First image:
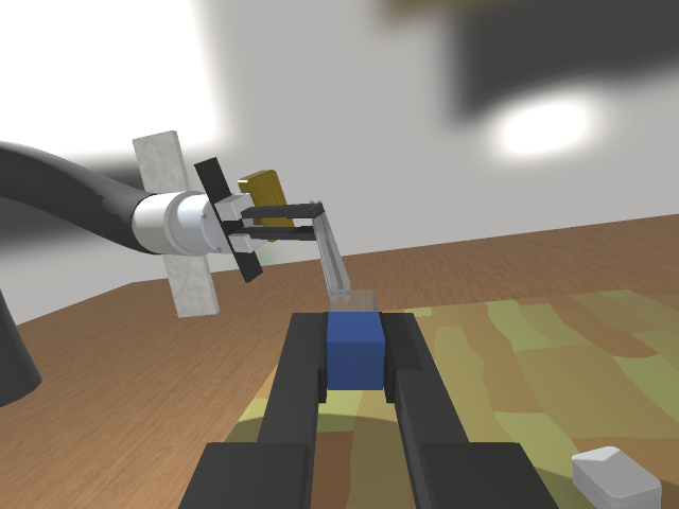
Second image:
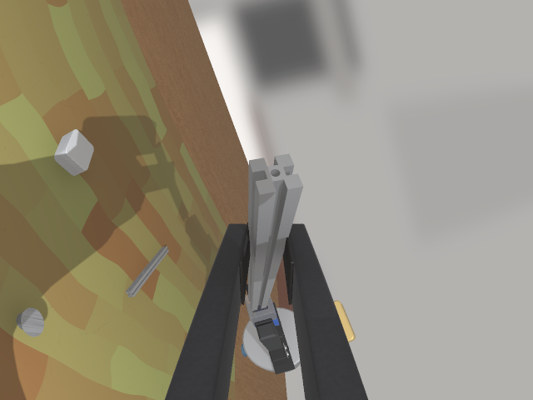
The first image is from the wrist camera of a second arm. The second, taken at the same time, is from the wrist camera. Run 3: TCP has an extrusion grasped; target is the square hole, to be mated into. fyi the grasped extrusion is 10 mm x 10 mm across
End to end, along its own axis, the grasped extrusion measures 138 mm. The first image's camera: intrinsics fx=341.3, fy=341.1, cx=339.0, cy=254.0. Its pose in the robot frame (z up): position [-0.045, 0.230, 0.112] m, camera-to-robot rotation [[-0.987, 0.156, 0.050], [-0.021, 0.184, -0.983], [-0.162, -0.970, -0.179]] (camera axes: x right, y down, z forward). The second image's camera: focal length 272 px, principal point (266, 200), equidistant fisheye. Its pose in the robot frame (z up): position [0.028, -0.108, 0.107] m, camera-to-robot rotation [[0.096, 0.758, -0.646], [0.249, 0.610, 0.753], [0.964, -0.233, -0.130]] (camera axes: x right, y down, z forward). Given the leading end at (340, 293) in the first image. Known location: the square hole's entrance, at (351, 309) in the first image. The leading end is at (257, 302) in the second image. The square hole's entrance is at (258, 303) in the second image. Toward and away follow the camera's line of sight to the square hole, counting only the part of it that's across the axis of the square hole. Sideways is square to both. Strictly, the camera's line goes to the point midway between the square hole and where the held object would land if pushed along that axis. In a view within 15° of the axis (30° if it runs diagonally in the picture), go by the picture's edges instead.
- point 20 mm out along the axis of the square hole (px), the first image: (350, 291)
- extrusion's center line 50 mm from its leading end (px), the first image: (328, 250)
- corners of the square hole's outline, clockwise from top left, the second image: (249, 298), (264, 294), (268, 308), (253, 312)
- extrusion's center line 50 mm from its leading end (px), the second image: (260, 282)
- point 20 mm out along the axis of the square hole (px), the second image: (254, 294)
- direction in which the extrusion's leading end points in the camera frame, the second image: [-0.06, 0.55, 0.83]
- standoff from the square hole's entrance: 16.8 mm
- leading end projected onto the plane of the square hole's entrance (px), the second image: (260, 309)
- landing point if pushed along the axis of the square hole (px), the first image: (340, 308)
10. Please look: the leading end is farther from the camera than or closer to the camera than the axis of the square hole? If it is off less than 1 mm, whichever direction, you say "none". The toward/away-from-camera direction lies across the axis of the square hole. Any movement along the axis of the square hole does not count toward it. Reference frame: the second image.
closer
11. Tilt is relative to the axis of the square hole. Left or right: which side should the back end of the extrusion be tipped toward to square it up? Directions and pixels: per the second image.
Left
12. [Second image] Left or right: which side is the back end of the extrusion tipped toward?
Right
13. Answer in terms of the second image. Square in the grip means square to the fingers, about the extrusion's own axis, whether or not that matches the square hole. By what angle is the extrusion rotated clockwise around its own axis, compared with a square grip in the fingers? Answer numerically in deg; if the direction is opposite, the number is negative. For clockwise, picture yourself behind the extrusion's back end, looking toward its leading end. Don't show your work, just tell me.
-15
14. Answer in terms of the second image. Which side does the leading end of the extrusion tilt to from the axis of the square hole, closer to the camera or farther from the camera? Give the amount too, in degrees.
farther, 10 degrees
